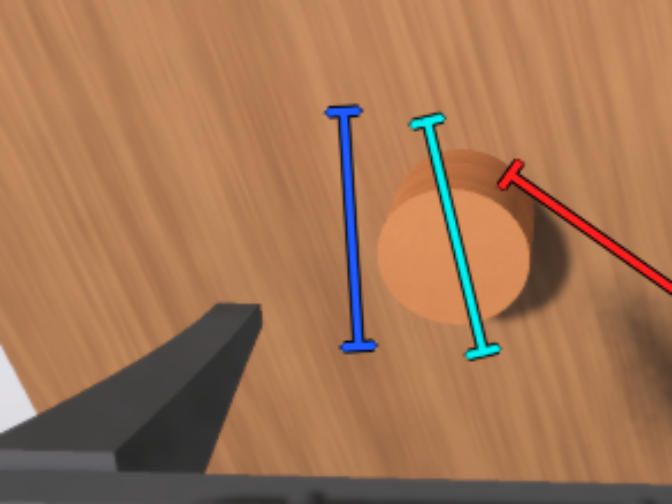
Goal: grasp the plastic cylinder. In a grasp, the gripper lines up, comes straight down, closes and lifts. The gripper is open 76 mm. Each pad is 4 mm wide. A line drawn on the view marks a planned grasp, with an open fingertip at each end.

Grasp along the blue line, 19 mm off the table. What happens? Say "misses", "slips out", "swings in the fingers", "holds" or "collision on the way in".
misses
